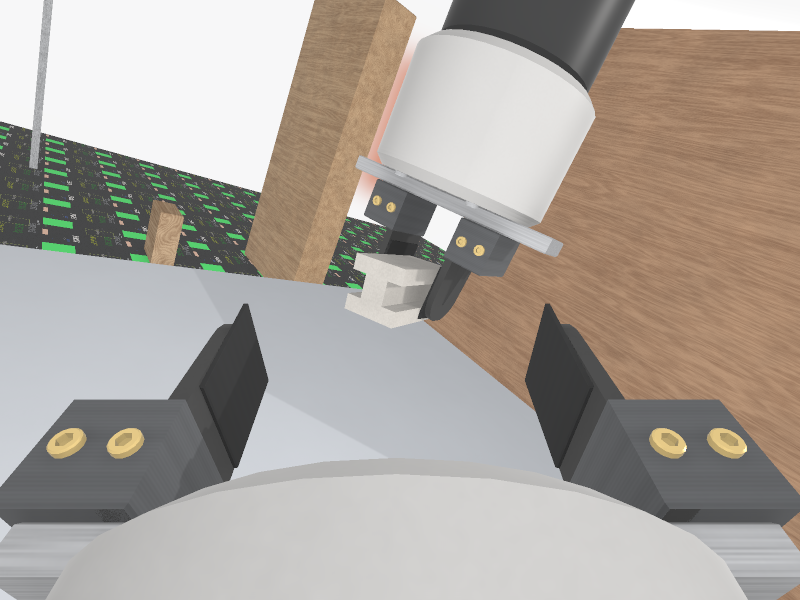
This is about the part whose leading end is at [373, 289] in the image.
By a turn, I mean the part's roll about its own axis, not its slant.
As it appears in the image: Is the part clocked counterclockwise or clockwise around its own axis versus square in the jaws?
counterclockwise
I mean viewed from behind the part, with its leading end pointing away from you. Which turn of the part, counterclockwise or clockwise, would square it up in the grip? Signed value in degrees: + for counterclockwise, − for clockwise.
9
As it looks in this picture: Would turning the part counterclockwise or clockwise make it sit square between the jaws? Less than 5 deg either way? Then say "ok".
clockwise
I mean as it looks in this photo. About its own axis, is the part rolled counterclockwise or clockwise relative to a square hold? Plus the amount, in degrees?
9 deg counterclockwise
